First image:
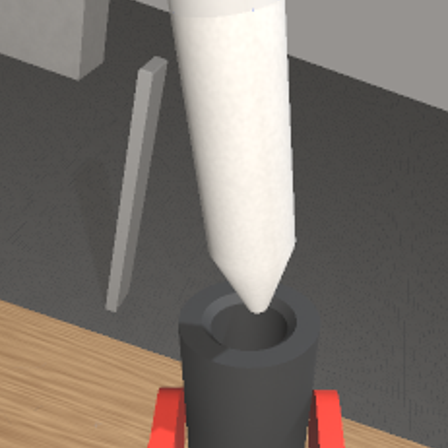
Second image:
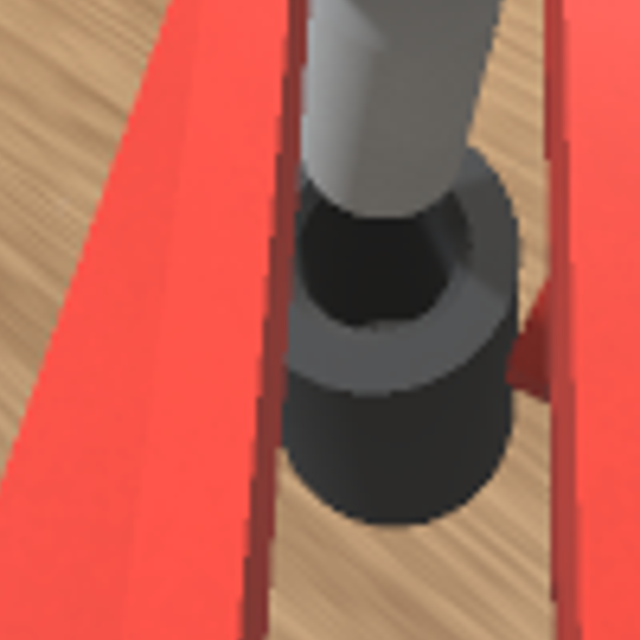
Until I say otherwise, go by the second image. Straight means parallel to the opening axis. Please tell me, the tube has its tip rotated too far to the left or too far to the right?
Too far to the left.
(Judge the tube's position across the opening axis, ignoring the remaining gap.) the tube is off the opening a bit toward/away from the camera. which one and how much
away, 3.5 mm
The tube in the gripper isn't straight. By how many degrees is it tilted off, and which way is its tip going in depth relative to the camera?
3.3°, tip away from the camera
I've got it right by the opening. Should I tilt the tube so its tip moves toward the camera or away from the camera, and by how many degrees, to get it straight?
Tip toward the camera, 3.3°
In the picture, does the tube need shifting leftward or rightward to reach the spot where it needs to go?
It needs shifting leftward.
